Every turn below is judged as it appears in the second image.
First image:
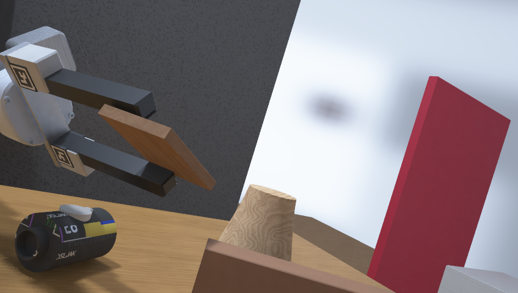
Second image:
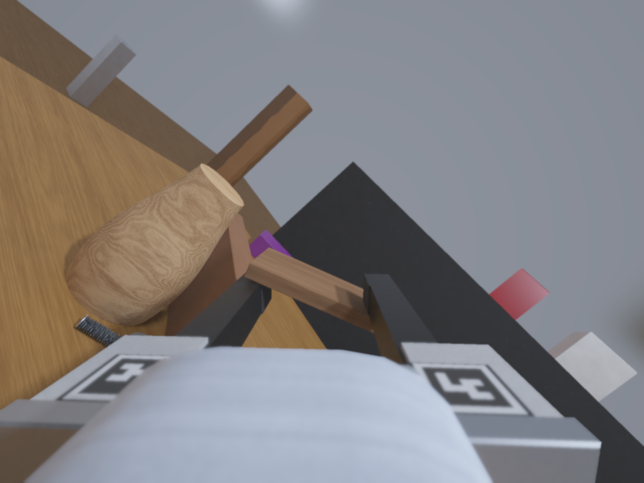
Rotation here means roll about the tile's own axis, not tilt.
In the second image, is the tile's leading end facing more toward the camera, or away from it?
Away
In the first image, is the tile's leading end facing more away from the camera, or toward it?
Toward
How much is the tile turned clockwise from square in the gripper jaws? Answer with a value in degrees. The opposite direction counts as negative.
23
